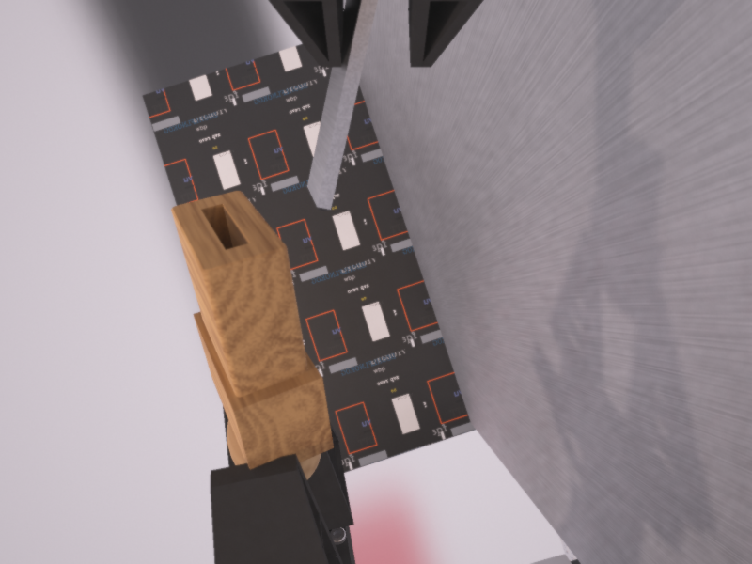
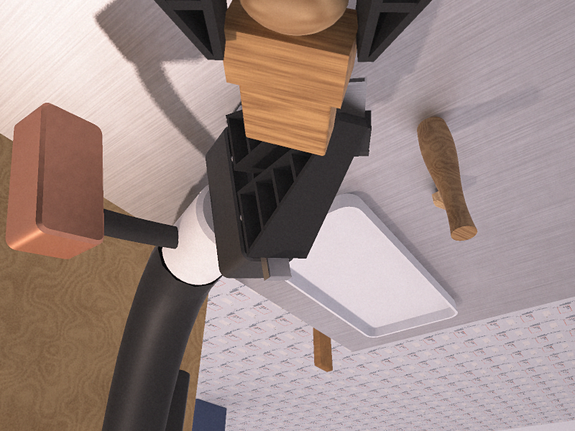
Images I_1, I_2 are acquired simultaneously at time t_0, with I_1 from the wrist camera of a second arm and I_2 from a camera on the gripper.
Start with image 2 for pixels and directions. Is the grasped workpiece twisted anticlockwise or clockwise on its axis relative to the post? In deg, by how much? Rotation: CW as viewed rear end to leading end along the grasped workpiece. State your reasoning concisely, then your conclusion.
Across its leading end, its midline runs from [251, 122] to [329, 140]
Matched to the post, that would run from [249, 130] to [330, 132]
So it's rolled about 15° clockwise
So: 15° clockwise
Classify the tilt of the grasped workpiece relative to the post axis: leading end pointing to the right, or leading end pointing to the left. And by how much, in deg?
12° left
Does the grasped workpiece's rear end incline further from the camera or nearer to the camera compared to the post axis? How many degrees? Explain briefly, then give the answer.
Leading end at [290, 131]
30 mm back along its center line: [291, 59]
If it were straight, that would be at [273, 94]
The difference has a component of 33.3 px further from the camera
At about 3.62 px/mm, that's 33.3 / 3.62 = 9.2 mm
Its rear end leans asin(9.2 / 30) = 18° that way, so its leading end points nearer to the camera
So: 18° further
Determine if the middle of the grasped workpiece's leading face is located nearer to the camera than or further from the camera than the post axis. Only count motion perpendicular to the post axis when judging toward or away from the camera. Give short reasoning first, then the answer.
Image 2: leading end at [290, 131], post at [342, 81]
Image 1: leading end at [224, 225], post at [317, 200]
Let g be the gap along the axis, d the offset away from image 2's camera, and s the offset to the right in image 2
s ≈ -20.1 mm
In image 2 it looks -13.9 mm out along the axis: 0.41 g + 0.9 d + 0.15 s = -13.9
In image 1 it looks 7.4 mm out along the axis: 0.97 g + 0.01 d - 0.23 s = 7.4
Solving: g = 3.0 mm, d = -13.5 mm
So: nearer
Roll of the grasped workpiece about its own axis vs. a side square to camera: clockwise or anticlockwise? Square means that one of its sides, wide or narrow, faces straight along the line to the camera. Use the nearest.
clockwise
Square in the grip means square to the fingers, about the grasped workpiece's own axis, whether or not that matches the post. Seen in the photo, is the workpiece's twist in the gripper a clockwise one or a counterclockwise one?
It's a clockwise twist.
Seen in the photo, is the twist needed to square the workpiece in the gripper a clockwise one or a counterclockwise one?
It's a counterclockwise twist.
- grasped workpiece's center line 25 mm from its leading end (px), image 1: [252, 344]
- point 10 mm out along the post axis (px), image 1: [307, 247]
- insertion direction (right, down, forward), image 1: [0.24, -0.91, -0.34]
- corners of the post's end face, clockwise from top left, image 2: [320, 80], [364, 77], [364, 81], [320, 84]
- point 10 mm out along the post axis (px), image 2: [341, 67]
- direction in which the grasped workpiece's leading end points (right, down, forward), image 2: [0.00, 0.46, 0.89]
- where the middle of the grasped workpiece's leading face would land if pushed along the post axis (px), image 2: [291, 134]
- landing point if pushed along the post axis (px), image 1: [226, 207]
